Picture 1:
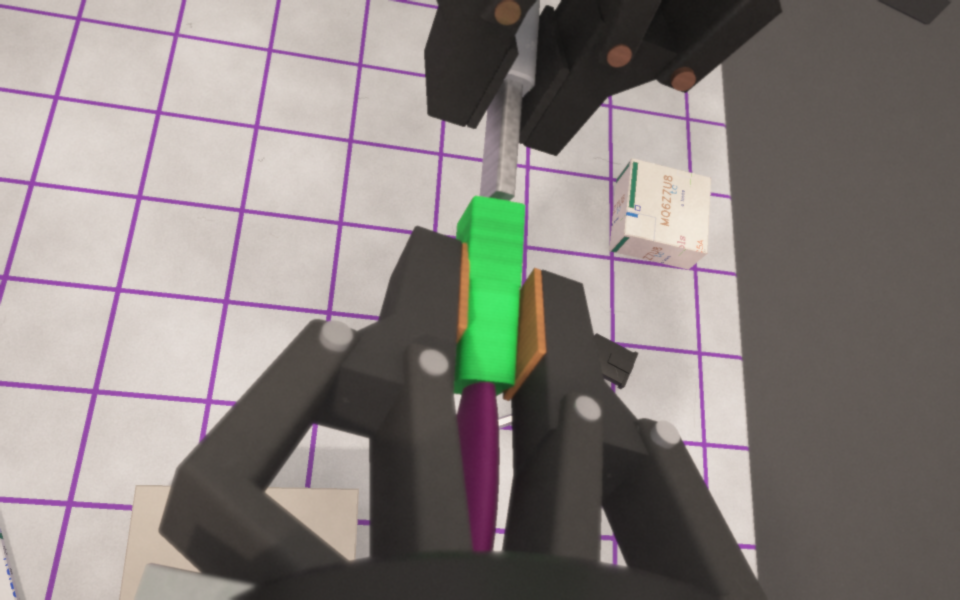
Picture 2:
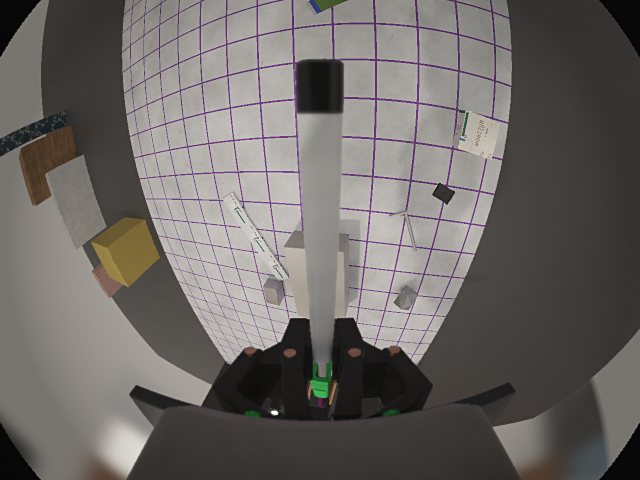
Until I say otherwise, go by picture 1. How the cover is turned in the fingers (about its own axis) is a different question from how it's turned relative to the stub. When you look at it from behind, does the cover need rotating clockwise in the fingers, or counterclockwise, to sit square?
clockwise
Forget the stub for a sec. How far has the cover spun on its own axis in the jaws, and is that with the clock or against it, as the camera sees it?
6 degrees against the clock
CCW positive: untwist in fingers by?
-6°
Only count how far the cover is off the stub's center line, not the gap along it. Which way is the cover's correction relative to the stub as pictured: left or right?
Right
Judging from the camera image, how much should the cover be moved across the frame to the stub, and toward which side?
1.1 mm toward the right
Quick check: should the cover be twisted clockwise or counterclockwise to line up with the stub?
clockwise
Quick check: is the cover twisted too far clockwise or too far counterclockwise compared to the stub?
counterclockwise
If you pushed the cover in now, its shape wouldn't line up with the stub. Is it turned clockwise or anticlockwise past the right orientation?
It's turned anticlockwise past it.
